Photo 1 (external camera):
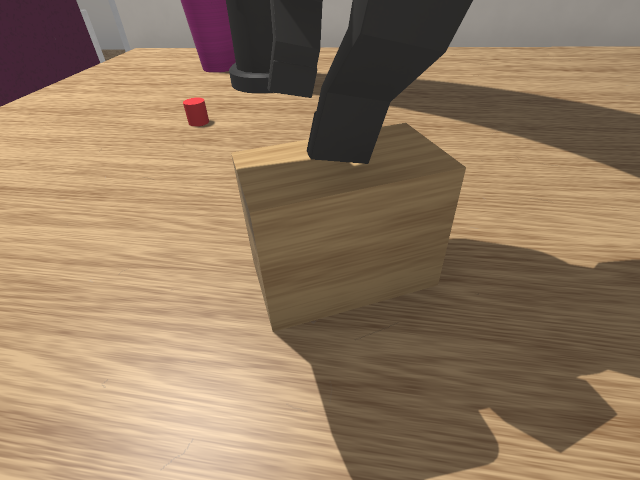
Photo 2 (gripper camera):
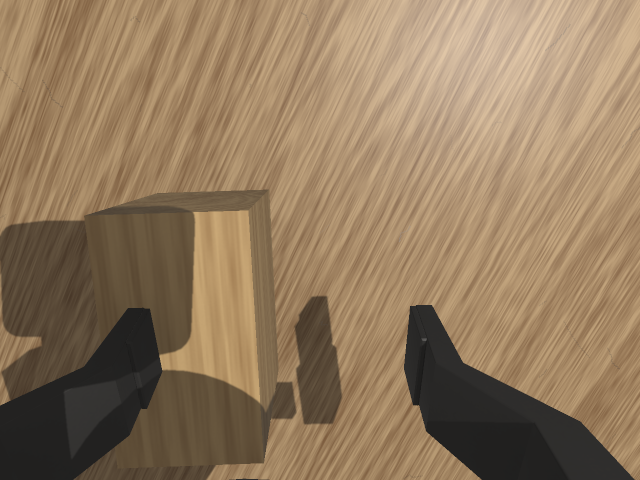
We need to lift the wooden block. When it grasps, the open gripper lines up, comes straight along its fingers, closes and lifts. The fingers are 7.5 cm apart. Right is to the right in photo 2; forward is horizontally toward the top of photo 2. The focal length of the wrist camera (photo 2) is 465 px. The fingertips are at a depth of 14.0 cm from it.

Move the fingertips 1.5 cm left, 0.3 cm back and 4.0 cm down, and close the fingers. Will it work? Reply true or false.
false
